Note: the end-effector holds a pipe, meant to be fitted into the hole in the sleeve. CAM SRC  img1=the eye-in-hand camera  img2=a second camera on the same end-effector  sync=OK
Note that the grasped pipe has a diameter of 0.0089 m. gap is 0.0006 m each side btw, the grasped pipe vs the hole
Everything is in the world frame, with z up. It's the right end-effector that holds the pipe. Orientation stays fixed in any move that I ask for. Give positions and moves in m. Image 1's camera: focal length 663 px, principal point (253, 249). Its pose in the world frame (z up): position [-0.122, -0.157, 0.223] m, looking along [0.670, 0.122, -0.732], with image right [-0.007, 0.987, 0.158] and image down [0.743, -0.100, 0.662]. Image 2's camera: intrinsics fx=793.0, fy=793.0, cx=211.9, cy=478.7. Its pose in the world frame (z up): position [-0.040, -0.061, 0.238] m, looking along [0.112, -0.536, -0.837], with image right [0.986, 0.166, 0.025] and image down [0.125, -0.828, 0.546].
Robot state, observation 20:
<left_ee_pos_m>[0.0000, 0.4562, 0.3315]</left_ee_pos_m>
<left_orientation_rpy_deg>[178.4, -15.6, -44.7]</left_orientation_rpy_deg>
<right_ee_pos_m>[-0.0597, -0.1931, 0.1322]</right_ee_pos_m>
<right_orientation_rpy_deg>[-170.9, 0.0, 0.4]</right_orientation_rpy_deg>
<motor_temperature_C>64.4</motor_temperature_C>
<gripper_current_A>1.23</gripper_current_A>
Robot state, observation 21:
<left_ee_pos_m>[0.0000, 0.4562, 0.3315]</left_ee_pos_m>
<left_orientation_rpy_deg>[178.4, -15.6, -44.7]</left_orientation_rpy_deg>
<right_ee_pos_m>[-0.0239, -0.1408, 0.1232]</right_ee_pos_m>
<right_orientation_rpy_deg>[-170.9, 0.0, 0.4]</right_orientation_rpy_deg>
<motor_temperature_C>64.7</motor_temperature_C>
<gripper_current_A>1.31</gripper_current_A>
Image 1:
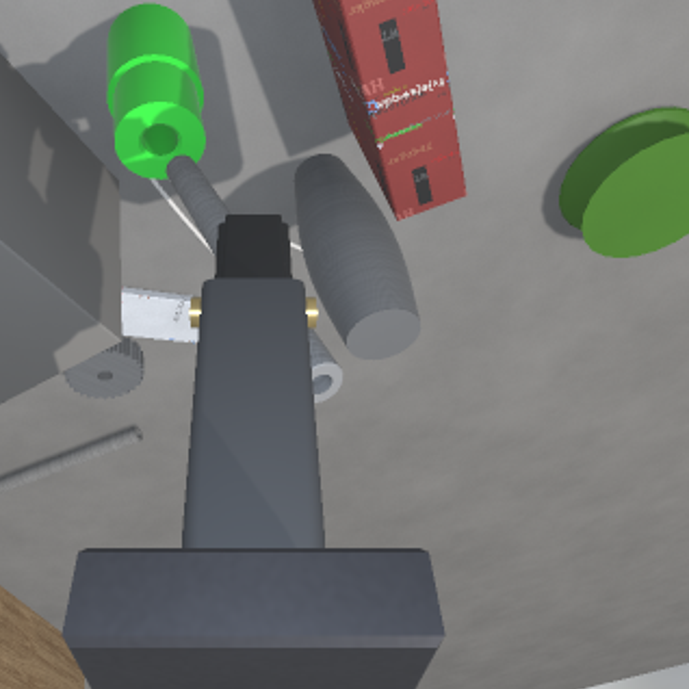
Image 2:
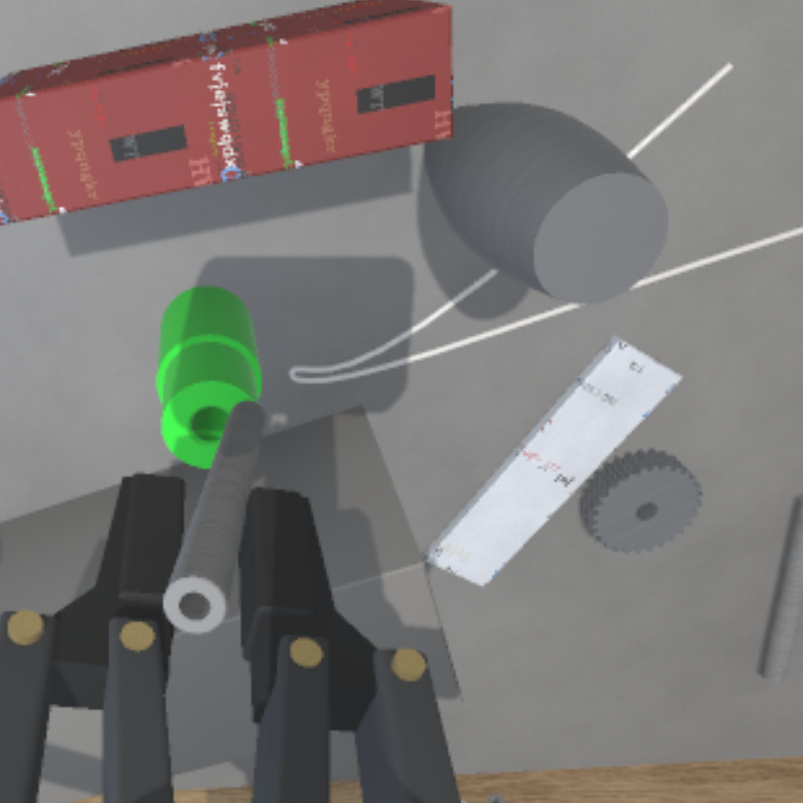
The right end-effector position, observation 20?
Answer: [-0.0597, -0.1931, 0.1322]
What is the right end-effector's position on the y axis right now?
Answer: -0.1408 m
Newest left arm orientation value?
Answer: [178.4, -15.6, -44.7]
